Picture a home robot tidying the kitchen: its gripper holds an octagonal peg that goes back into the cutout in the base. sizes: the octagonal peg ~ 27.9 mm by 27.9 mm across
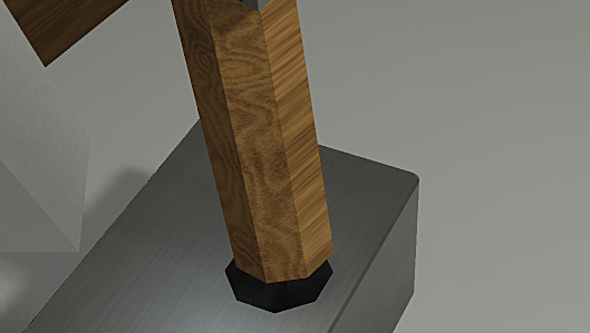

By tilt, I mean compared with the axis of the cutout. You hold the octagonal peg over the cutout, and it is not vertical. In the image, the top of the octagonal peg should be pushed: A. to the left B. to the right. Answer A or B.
B
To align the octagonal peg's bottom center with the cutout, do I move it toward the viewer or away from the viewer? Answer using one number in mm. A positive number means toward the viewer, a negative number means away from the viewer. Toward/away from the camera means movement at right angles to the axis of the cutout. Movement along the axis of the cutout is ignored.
3.6
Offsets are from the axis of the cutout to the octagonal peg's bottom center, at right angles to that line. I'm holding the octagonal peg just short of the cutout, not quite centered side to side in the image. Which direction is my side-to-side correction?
Leftward.
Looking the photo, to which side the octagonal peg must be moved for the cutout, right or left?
Left
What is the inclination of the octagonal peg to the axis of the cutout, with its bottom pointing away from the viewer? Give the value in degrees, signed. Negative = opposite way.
-3
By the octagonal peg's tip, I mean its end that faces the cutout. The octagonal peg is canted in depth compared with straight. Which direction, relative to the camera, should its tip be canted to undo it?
Away from the camera
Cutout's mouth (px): (278, 271)
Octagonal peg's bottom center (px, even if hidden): (284, 248)
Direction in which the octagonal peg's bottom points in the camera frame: [0.06, 0.70, 0.72]
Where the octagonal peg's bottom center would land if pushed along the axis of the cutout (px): (285, 261)
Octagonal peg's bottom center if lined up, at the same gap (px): (277, 257)
